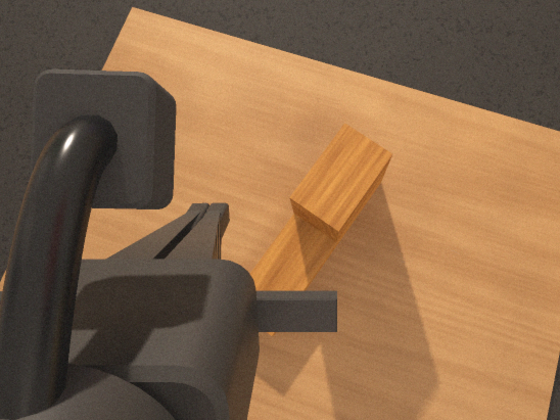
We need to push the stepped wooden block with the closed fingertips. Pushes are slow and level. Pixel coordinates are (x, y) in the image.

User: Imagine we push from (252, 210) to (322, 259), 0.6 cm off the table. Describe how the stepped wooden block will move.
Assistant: It slides, and turns counterclockwise by about 40° (seen from above).

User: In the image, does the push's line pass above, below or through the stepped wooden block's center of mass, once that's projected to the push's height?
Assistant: Below it

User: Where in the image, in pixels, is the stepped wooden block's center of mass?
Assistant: (325, 211)
